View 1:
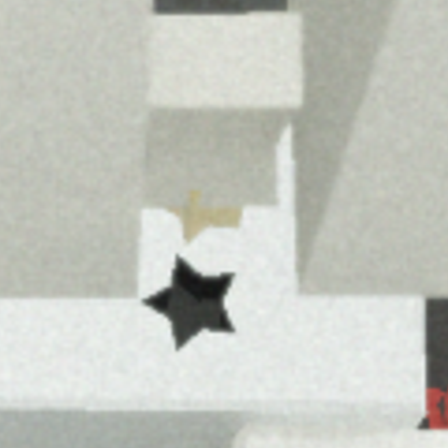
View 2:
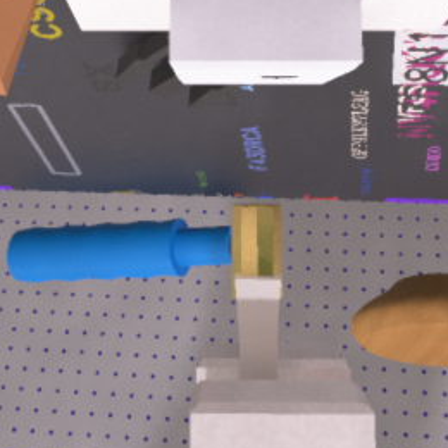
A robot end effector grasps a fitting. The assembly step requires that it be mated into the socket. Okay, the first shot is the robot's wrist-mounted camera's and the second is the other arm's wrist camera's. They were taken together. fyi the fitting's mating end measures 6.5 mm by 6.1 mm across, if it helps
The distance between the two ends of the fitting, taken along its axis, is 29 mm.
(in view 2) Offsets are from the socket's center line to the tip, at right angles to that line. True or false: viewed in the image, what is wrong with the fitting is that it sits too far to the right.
False
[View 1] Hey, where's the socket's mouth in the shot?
(193, 302)
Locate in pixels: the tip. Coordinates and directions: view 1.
(199, 203)
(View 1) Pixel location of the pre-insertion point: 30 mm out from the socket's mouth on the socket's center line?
(210, 188)
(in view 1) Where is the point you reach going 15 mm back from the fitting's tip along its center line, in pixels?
(208, 136)
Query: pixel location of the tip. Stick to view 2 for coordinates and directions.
(256, 205)
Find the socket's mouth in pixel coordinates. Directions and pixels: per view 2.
(278, 77)
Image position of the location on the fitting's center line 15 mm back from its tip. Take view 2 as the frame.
(257, 326)
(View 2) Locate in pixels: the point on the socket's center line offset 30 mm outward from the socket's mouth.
(281, 315)
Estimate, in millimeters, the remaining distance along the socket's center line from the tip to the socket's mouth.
16.4 mm
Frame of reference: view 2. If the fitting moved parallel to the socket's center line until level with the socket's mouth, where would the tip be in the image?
(255, 77)
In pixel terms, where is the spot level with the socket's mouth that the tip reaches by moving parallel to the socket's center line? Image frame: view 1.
(191, 264)
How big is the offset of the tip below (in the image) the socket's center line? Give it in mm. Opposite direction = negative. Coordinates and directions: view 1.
-3.1
